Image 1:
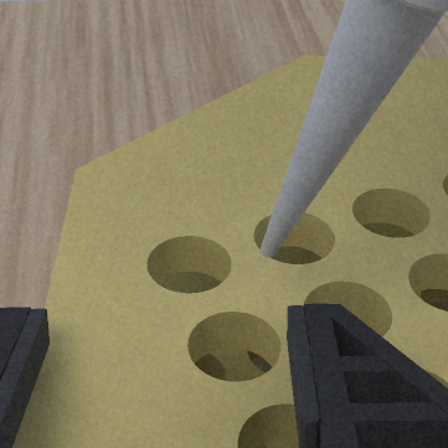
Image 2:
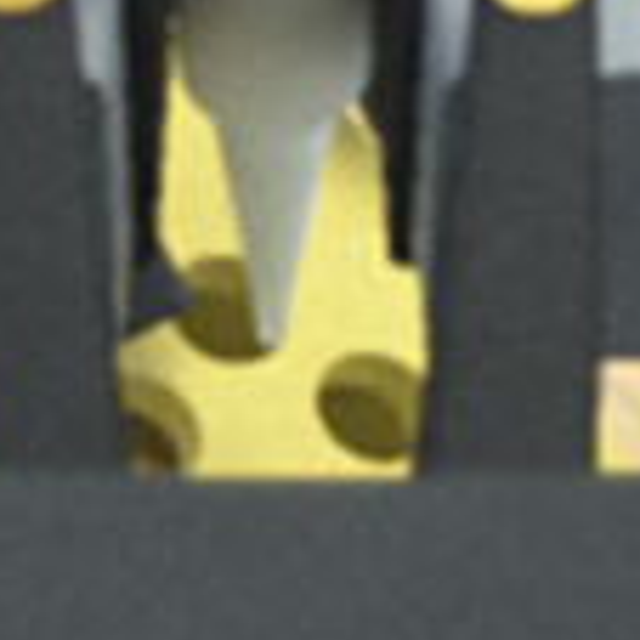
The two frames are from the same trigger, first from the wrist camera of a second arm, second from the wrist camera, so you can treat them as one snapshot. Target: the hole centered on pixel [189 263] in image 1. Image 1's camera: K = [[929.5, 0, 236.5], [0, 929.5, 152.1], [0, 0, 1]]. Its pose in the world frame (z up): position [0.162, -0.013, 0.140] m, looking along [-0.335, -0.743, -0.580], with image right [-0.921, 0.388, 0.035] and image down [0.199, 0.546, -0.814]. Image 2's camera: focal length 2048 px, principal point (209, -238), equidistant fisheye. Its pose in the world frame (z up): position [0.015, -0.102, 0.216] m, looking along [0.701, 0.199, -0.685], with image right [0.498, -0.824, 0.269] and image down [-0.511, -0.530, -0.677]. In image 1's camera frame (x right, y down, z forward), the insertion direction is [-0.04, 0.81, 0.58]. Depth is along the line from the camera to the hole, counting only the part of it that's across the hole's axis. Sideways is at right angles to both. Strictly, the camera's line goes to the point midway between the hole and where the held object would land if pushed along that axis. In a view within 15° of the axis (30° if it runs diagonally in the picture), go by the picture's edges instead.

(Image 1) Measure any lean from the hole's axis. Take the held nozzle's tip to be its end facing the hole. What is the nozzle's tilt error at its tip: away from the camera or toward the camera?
The tip is off by 8° away from the camera.

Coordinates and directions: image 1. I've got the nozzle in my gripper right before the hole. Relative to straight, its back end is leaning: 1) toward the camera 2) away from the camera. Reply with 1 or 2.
1

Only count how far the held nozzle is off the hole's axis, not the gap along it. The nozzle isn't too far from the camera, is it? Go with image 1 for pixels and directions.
No, it isn't.

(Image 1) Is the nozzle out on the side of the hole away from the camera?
No

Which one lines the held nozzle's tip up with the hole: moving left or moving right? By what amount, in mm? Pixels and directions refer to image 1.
11 mm left

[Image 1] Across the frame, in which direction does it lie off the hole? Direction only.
right

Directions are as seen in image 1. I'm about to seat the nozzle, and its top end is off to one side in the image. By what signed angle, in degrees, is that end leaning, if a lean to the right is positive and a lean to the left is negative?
15°
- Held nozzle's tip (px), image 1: (267, 251)
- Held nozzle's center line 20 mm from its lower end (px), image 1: (320, 148)
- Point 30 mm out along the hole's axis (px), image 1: (190, 91)
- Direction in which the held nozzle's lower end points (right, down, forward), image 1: [-0.30, 0.69, 0.66]
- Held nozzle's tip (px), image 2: (271, 336)
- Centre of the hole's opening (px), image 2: (375, 406)
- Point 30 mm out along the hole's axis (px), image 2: (491, 255)
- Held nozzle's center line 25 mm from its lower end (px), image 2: (272, 204)
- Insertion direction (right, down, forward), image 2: [-0.27, 0.68, 0.68]
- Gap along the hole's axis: 10 mm
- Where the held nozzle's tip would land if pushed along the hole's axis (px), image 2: (240, 385)
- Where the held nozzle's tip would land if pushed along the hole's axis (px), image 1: (263, 306)

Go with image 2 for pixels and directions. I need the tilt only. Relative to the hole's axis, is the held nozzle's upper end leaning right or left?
Left

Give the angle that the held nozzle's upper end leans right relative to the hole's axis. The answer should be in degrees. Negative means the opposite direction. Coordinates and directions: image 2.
-13

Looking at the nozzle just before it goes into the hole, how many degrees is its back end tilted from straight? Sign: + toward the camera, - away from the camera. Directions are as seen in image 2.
+12°

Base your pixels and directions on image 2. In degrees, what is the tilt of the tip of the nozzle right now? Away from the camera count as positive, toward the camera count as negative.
+12°
